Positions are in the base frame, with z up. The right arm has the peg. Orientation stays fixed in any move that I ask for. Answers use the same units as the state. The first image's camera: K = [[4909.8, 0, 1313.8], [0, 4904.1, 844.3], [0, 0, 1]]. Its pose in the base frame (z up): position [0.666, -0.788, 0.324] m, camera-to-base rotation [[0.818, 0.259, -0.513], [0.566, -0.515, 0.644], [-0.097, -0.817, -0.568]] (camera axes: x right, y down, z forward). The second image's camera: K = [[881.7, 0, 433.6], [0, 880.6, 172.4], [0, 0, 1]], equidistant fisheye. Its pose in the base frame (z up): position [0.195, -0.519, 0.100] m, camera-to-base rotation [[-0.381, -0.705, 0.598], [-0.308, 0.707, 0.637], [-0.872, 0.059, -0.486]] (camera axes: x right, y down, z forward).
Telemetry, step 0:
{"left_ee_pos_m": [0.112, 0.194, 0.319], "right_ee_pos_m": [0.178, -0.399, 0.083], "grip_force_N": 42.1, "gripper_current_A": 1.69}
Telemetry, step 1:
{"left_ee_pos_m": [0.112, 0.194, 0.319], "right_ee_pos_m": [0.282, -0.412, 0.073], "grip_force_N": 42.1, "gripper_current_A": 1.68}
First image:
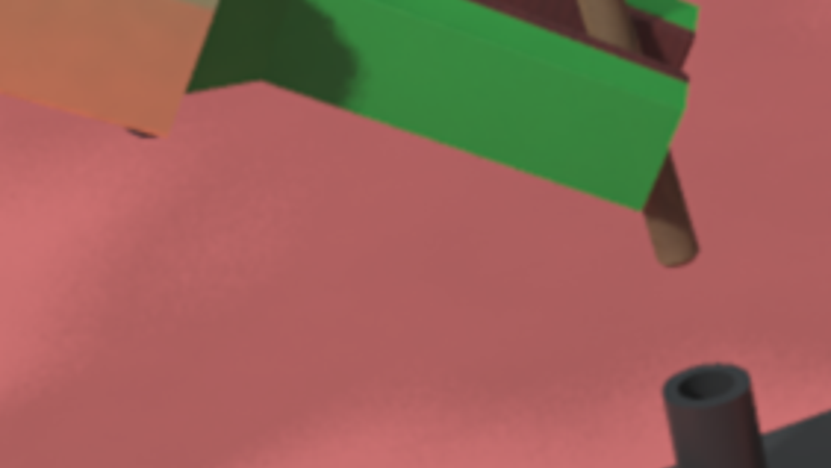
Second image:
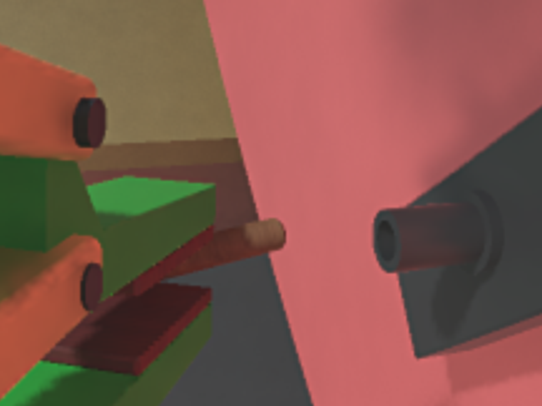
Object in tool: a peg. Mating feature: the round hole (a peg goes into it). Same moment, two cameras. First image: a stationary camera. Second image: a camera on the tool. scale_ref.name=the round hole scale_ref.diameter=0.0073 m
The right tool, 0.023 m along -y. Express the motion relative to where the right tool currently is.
[0.000, -0.023, 0.000]

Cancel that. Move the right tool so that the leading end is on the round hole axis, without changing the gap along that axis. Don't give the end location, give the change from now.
[-0.002, 0.002, 0.000]
